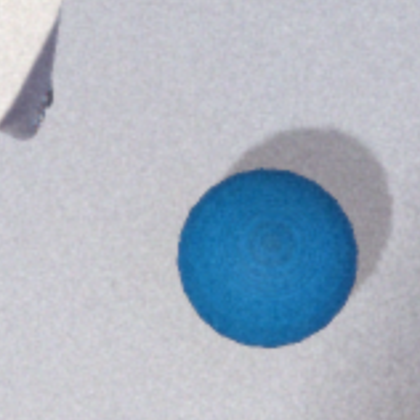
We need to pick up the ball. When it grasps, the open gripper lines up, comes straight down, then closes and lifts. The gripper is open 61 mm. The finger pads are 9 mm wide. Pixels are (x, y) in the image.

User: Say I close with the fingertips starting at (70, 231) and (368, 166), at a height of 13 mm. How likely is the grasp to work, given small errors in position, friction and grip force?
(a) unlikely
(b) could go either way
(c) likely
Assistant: b
